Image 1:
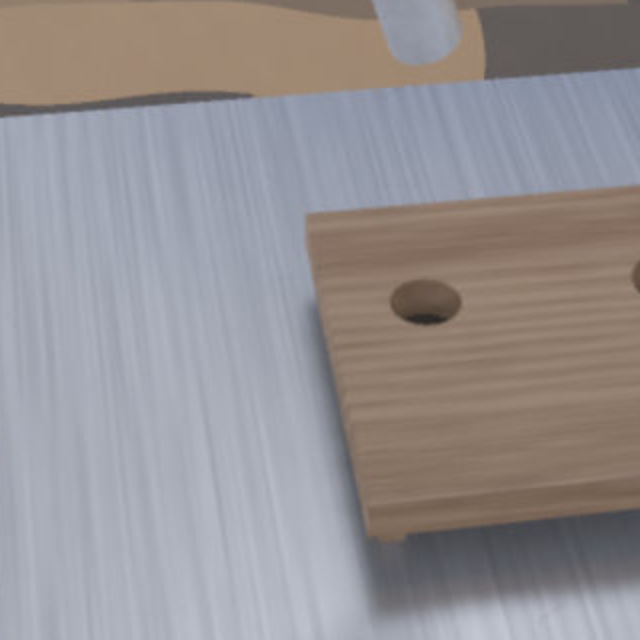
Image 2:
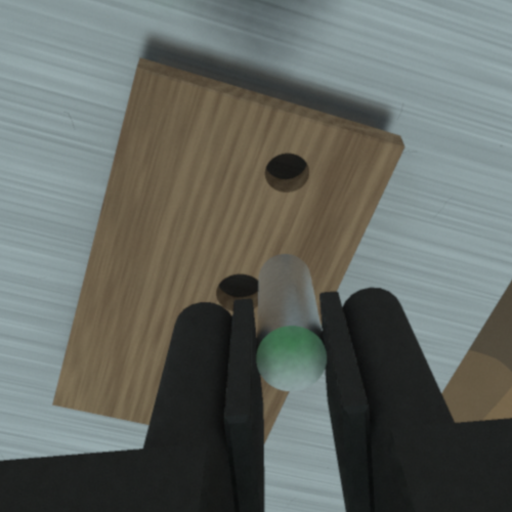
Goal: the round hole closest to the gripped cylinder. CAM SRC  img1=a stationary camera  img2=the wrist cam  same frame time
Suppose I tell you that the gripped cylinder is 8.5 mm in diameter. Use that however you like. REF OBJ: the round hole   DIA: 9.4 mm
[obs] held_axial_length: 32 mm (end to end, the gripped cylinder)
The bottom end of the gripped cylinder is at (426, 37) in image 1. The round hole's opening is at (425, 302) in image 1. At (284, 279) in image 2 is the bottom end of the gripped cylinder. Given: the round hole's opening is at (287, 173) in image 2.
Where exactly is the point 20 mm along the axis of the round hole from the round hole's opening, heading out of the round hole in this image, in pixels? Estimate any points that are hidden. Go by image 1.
(429, 171)

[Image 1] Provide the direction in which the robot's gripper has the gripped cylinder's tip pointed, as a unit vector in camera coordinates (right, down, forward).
[0.26, 0.51, 0.82]

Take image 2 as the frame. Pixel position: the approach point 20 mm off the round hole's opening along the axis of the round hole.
(292, 224)

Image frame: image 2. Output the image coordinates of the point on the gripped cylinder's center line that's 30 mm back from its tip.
(290, 350)

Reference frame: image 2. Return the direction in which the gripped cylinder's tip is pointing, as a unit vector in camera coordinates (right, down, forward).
[0.00, -0.23, 0.97]

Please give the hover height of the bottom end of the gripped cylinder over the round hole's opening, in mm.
40.1 mm

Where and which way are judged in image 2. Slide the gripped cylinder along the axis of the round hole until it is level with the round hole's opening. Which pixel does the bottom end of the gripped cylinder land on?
(275, 163)

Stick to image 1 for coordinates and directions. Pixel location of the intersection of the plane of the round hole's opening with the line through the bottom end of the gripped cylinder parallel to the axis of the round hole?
(419, 317)

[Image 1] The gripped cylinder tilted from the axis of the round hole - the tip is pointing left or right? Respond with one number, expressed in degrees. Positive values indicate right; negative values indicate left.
16

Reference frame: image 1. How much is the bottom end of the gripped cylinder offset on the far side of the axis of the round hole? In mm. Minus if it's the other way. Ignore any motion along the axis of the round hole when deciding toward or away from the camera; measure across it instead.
-3.2

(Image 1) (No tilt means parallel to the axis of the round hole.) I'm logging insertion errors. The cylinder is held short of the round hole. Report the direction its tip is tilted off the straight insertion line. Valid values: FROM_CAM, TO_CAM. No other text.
FROM_CAM

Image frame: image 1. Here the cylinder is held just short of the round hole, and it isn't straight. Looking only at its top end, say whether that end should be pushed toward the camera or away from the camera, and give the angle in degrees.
Away from the camera, 11°

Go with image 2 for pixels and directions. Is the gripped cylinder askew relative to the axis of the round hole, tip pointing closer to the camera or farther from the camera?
Farther

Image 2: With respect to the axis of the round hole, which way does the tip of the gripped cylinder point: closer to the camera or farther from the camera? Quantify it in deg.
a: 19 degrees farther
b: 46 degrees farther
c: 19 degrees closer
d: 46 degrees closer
a
